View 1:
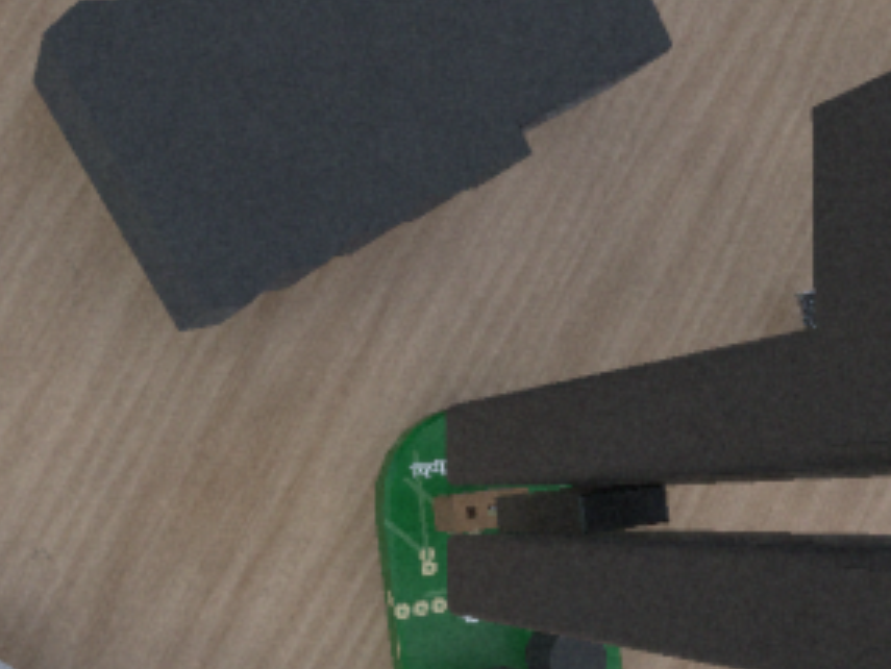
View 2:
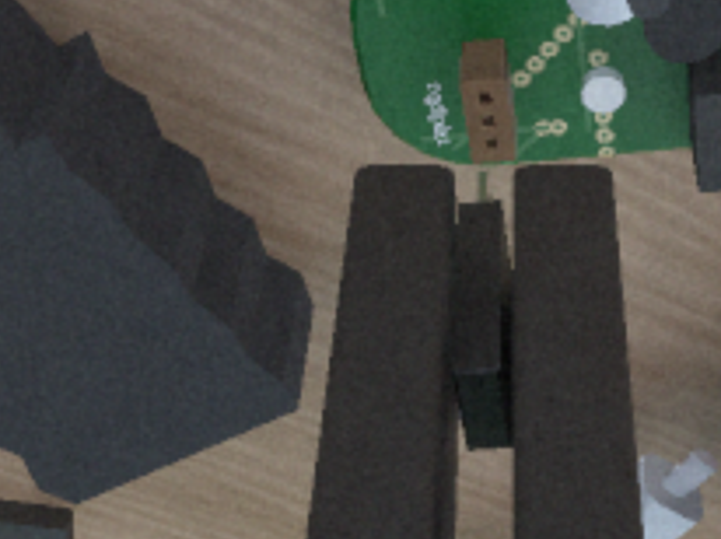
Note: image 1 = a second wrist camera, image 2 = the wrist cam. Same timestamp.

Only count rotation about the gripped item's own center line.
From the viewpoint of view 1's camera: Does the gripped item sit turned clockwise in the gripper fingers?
no

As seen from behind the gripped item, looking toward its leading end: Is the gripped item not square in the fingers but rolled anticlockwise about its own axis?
yes

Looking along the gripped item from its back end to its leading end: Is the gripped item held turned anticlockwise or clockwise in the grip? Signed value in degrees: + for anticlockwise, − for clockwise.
+6

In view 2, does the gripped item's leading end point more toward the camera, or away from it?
away
